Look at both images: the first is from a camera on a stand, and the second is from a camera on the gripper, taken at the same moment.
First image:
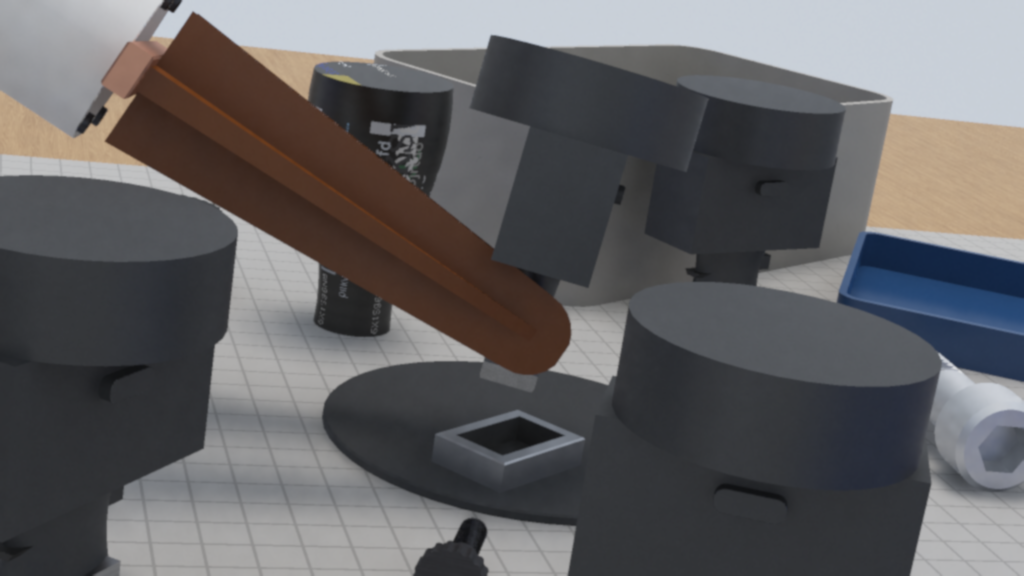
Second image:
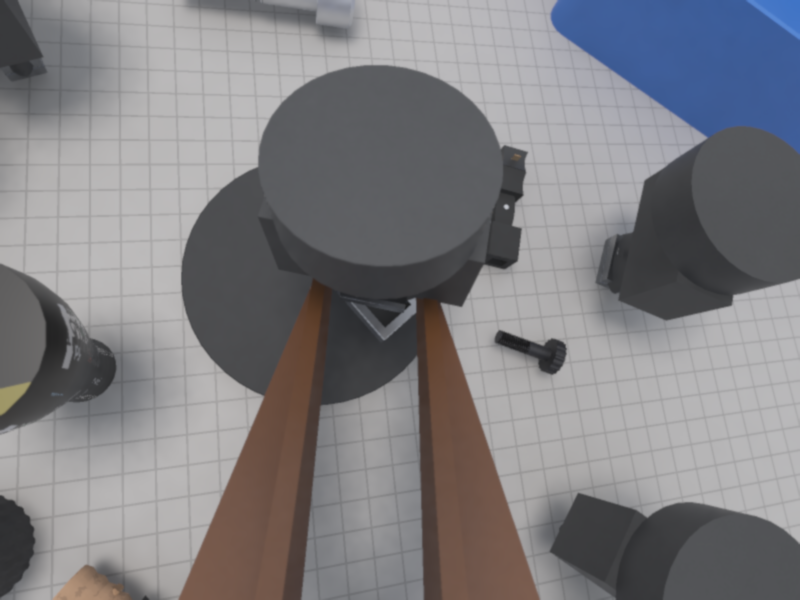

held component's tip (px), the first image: (507, 378)
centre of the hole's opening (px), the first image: (511, 435)
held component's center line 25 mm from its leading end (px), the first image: (537, 275)
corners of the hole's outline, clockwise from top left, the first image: (455, 434), (519, 416), (565, 435), (502, 455)
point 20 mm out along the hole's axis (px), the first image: (524, 354)
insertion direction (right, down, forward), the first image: [-0.15, 0.95, 0.28]
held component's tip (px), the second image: (376, 291)
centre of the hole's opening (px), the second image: (378, 292)
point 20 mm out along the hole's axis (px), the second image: (388, 279)
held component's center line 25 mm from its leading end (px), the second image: (377, 259)
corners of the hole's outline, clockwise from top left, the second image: (343, 280), (371, 258), (411, 304), (385, 328)
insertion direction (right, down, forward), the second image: [-0.22, 0.21, 0.95]
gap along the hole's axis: 1.28 cm
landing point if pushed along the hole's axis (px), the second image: (370, 298)
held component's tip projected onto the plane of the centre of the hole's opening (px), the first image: (499, 429)

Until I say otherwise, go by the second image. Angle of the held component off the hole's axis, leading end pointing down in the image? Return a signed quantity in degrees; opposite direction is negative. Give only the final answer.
9

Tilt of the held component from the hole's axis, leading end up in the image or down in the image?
down

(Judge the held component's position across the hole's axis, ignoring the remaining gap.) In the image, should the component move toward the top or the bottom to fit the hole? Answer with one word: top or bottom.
top

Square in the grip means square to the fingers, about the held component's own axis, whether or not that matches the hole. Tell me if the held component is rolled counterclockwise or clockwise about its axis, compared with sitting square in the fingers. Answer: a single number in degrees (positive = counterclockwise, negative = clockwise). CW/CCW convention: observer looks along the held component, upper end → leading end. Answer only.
-10

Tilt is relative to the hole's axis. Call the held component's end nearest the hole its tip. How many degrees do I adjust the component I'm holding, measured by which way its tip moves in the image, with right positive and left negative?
-9°

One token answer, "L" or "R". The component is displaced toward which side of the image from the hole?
L

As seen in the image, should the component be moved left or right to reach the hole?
Right

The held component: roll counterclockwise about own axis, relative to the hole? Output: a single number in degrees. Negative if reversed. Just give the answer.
35

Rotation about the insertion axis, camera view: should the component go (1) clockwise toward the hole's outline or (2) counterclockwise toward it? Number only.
1
